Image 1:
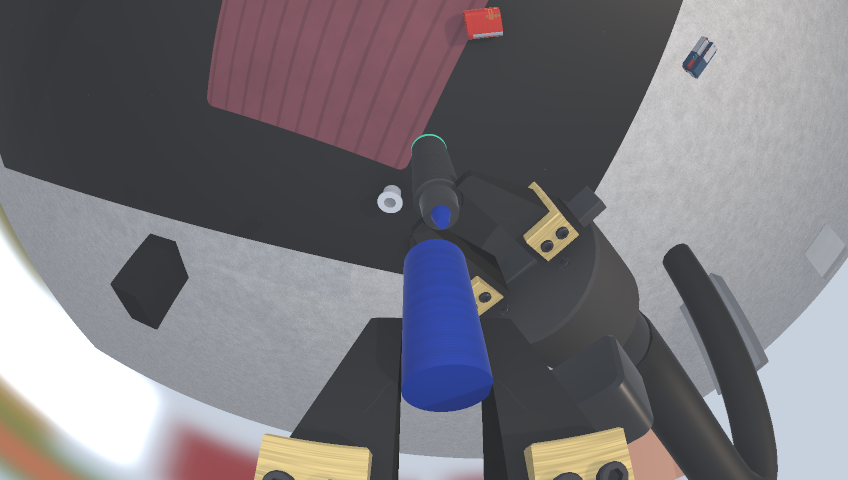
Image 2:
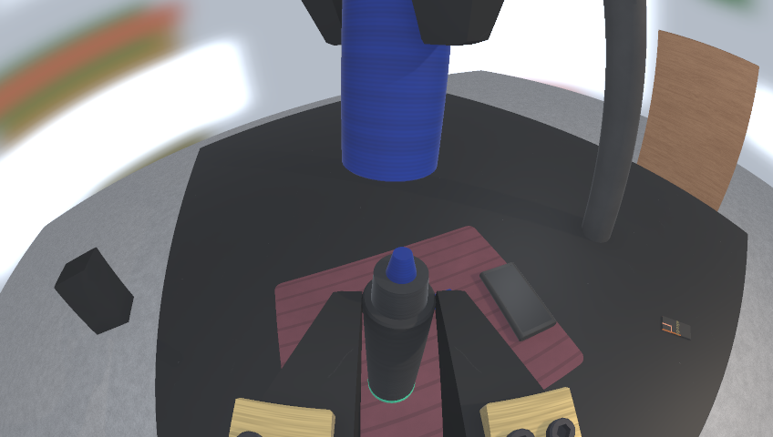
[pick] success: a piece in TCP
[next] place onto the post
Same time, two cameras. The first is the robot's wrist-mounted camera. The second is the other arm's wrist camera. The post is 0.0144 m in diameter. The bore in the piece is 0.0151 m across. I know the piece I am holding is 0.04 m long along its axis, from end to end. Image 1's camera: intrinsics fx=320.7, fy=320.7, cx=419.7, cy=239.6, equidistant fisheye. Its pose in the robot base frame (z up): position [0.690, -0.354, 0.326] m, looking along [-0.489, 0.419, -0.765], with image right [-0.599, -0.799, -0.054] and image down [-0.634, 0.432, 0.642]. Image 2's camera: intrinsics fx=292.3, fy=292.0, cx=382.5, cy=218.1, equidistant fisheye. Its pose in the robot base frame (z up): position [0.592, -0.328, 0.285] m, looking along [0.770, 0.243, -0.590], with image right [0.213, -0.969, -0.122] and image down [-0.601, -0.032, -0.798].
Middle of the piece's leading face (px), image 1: (434, 264)
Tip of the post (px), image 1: (442, 223)
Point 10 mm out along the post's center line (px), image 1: (445, 240)
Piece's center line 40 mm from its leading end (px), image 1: (447, 389)
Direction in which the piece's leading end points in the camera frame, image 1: [-0.03, -0.52, 0.85]
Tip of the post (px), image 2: (402, 253)
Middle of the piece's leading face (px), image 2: (389, 161)
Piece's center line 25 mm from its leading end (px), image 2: (397, 20)
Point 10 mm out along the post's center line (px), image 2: (405, 216)
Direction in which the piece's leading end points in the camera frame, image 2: [-0.04, 0.82, 0.56]
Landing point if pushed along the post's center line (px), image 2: (387, 245)
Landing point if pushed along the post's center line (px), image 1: (430, 225)
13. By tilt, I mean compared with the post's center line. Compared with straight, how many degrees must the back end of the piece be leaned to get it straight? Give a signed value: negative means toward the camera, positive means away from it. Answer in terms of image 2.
-3°
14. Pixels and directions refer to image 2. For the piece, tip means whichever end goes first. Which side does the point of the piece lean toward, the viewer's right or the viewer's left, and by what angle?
The viewer's left, 2°
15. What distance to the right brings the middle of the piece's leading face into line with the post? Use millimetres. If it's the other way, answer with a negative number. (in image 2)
3
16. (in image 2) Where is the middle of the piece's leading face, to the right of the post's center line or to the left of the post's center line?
Left
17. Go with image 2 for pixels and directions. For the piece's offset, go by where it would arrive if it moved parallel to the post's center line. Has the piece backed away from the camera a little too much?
Yes
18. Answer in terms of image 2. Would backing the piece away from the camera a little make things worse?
Yes
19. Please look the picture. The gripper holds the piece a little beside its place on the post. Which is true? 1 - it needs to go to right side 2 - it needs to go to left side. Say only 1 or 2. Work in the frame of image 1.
1
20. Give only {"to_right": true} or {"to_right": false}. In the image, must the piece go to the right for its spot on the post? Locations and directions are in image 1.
{"to_right": true}
